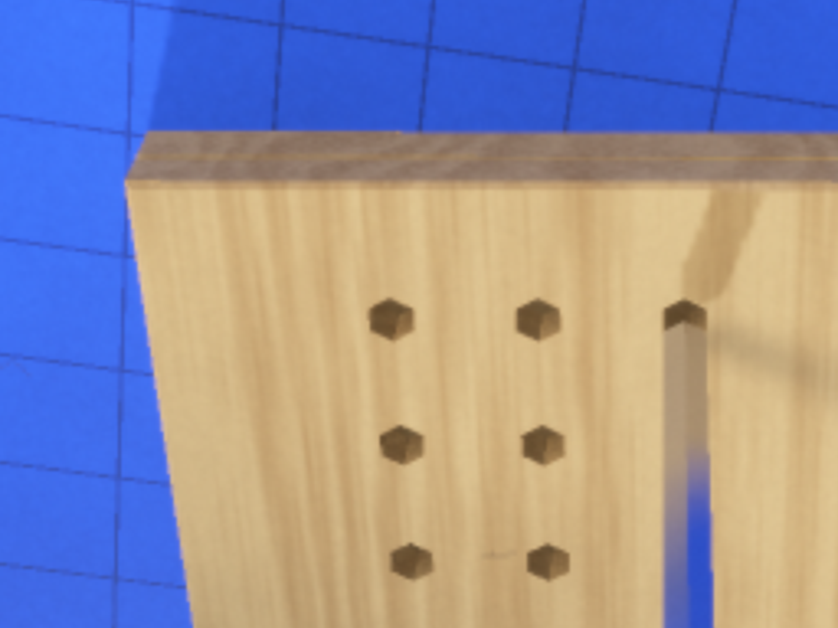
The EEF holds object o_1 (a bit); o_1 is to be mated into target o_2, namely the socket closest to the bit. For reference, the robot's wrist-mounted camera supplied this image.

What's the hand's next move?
It's lined up and straight, so push it straight in.

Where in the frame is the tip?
(684, 340)

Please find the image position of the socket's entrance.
(684, 320)

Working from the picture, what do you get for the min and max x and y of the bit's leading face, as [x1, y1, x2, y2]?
[663, 321, 706, 359]

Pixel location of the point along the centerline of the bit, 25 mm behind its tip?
(687, 582)

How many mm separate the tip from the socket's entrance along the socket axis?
1.8 mm

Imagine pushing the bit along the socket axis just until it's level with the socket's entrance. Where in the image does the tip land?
(684, 326)

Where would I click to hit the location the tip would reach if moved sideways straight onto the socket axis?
(684, 334)

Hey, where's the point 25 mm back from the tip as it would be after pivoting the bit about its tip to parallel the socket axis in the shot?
(682, 578)
